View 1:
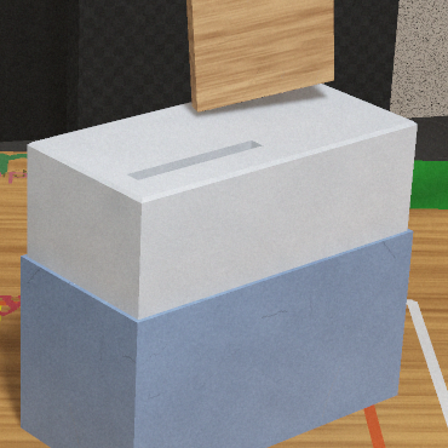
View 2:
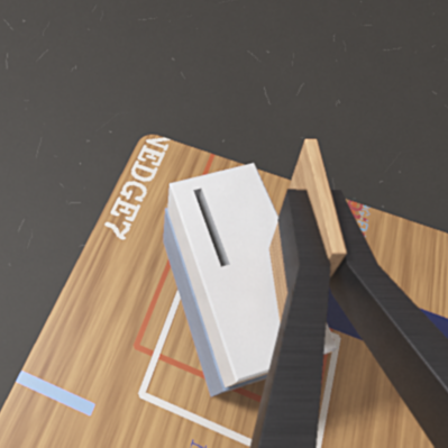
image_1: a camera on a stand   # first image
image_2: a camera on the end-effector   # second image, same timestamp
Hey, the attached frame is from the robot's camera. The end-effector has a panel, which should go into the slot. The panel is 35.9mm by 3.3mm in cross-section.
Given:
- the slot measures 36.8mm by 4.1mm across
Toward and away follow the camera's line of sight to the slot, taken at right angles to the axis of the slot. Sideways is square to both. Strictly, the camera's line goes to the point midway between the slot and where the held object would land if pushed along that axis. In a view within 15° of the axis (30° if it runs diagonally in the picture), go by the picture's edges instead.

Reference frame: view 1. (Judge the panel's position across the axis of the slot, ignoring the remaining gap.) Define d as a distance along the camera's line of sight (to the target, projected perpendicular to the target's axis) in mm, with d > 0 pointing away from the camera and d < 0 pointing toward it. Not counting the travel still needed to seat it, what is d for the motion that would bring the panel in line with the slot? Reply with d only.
-34.6
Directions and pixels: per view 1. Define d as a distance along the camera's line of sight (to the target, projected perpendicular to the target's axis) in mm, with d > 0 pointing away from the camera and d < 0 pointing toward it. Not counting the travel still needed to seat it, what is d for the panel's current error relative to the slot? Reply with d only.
34.6
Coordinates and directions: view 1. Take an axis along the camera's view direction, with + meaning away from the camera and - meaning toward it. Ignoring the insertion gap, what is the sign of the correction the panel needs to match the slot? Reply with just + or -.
-
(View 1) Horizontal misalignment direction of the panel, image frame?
right
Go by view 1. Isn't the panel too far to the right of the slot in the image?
Yes
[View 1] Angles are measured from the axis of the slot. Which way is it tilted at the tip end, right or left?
right
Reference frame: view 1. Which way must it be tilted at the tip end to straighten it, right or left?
left
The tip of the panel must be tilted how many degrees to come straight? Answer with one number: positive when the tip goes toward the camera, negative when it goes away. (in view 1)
+6.3°
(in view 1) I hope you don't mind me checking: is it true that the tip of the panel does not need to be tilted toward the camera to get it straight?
No
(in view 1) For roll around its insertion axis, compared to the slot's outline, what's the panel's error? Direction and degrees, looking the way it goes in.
Clockwise 16.6°
